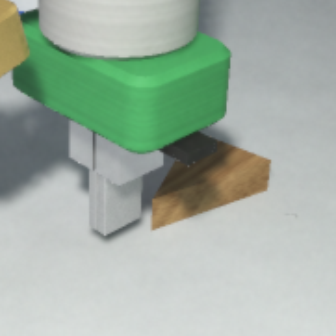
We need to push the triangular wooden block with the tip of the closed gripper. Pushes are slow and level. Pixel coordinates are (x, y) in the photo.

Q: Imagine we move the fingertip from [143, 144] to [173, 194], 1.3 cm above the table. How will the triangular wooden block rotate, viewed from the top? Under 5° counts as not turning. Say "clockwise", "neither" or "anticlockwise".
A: anticlockwise
